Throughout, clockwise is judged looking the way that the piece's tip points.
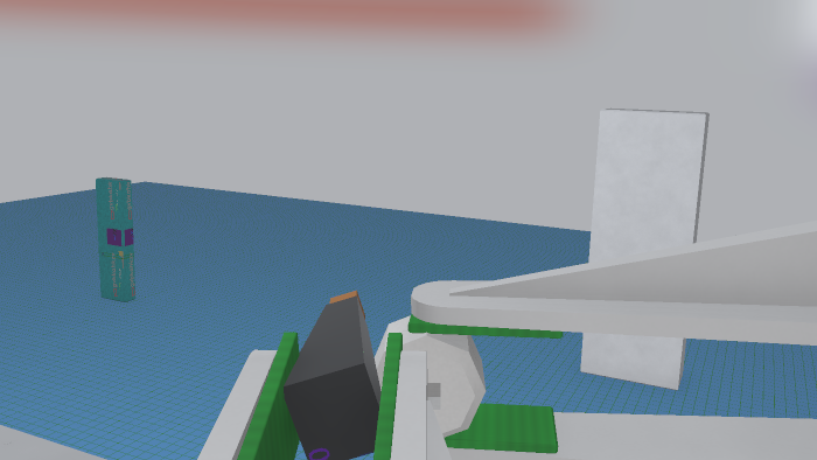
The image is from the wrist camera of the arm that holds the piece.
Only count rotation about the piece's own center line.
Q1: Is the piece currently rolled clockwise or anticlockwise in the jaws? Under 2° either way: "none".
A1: Anticlockwise
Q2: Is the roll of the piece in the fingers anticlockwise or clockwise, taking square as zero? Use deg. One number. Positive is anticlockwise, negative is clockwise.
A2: 16
